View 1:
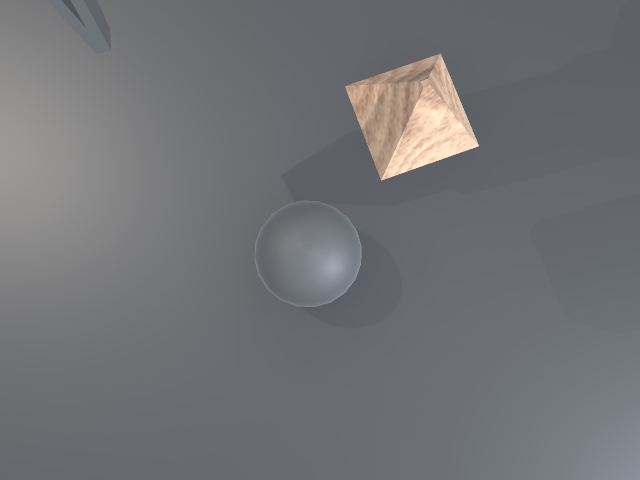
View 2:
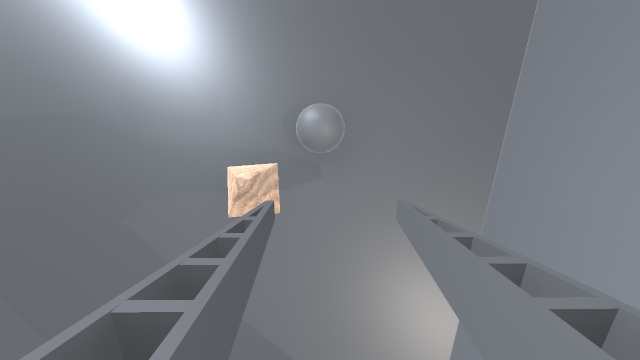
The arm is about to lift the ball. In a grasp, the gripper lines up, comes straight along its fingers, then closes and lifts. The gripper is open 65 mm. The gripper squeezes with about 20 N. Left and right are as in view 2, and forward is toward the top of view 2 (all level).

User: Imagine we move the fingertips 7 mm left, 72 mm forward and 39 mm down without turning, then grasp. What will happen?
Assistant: It slips out of the fingers as they lift.

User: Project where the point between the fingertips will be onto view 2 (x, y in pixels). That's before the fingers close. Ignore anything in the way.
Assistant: (321, 114)
